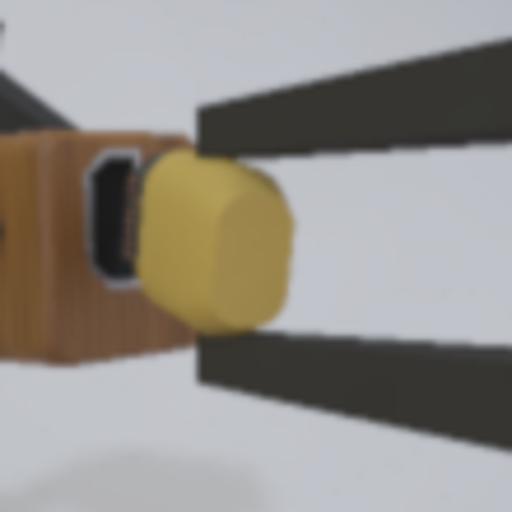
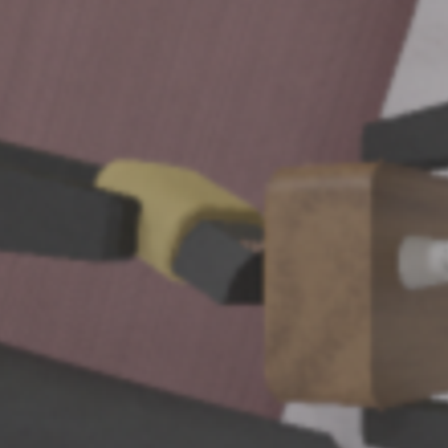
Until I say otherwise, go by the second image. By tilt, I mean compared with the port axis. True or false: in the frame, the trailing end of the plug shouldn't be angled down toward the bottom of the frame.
False
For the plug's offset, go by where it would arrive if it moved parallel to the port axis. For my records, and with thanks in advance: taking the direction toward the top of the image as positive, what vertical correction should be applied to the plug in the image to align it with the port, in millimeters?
+2.5 mm
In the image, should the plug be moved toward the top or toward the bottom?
Top
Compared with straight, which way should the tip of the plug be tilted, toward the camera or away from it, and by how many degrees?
Away from the camera, 11°
